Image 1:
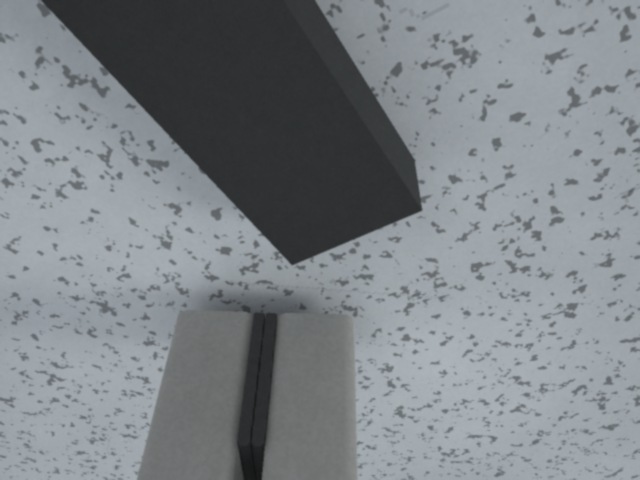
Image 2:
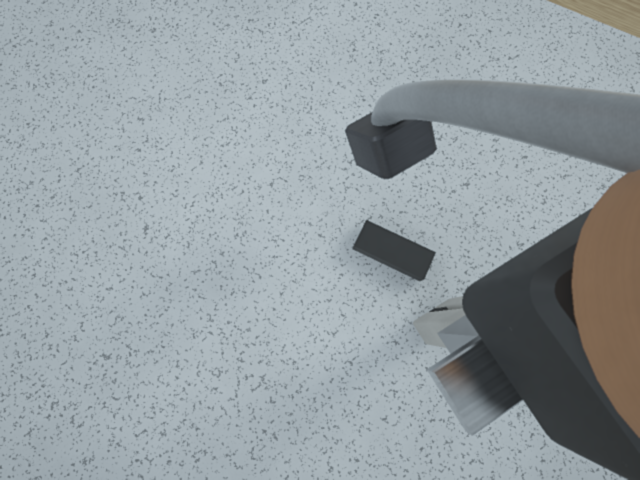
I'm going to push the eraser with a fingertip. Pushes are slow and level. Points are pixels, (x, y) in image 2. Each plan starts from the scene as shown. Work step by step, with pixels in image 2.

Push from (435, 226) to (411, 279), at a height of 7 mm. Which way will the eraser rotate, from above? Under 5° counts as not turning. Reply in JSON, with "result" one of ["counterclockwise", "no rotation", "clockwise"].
Center of mass: (393, 250)
Looking along the push, its line passes 19 mm left of the center of mass.
Pushing on the left turns it clockwise.
Answer: {"result": "clockwise"}

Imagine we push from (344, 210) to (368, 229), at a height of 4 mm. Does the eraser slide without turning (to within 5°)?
Center of mass: (393, 250)
The line of the push goes through the center of mass.
That leaves almost no lever to turn it.
Answer: Yes
